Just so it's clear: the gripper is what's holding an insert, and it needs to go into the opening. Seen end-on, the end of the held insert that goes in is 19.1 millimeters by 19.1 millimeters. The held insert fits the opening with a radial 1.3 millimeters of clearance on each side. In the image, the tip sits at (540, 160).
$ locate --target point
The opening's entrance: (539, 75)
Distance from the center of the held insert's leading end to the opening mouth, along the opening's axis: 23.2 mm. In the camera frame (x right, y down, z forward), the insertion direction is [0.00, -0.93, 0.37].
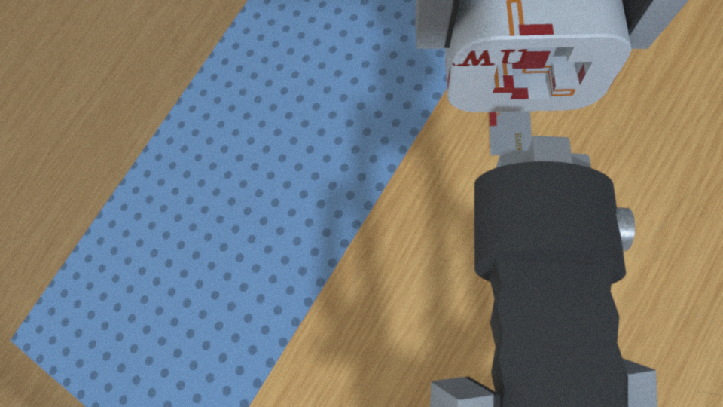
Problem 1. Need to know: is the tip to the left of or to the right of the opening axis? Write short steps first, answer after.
Tip at (540, 160), opening at (539, 75)
Gap along the axis ≈ 23.2 mm
Pushed straight in, it lands at (530, 72)
Its miss has a component of 9.2 px left
Scale that way ≈ 4.39 px/mm
Offset = 9.2 / 4.39 = 2.1 mm
Answer: Left

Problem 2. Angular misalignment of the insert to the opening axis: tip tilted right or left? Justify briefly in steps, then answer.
Tip at (540, 160)
50 mm back along its center line: (557, 387)
If it were straight, that would be at (568, 395)
The difference has a component of 9.5 px left
At about 5.58 px/mm, that's 9.5 / 5.58 = 1.7 mm
Its tail end leans asin(1.7 / 50) = 2° that way, so its tip points right
Answer: Right

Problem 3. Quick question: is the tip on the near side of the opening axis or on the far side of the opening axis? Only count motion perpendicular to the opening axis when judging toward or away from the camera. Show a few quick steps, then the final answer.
Tip at (540, 160), opening at (539, 75)
Gap along the axis ≈ 23.2 mm
Pushed straight in, it lands at (530, 72)
Its miss has a component of 4.3 px to the near side
Scale that way ≈ 2.28 px/mm
Offset = 4.3 / 2.28 = 1.9 mm
Answer: Near side

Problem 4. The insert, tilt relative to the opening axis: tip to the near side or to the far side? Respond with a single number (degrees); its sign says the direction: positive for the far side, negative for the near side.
10

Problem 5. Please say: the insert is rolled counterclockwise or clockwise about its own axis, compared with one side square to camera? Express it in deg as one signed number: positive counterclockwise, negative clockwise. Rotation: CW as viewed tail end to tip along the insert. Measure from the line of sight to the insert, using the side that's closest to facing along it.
-15

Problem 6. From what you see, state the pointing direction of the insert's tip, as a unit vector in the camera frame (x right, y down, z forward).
[0.09, -0.86, 0.50]

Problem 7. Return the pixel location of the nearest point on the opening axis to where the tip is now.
(550, 163)

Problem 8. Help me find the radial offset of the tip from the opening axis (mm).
2.8
